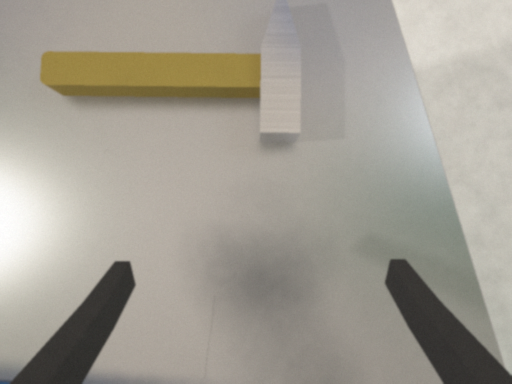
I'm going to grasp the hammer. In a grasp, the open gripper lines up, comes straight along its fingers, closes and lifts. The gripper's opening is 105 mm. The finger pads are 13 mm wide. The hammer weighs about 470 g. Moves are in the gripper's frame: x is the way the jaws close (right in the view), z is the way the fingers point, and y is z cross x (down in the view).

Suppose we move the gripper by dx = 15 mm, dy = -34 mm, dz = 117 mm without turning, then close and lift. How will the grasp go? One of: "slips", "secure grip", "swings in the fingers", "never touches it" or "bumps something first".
secure grip

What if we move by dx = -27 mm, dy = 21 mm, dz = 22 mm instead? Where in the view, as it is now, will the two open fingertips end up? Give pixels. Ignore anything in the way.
(103, 277) and (309, 275)

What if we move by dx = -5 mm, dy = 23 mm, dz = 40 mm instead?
(157, 257) and (343, 255)

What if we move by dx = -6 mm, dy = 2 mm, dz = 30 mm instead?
(143, 235) and (351, 234)

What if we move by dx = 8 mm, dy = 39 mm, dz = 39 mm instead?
(184, 280) and (363, 279)
